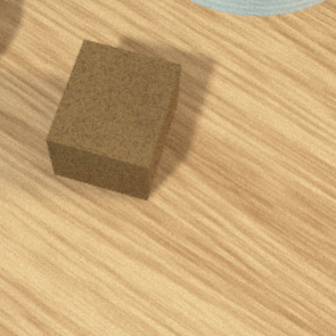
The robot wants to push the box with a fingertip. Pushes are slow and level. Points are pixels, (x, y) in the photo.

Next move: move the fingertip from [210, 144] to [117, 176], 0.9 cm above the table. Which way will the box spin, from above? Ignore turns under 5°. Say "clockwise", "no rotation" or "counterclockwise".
clockwise

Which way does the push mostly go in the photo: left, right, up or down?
left
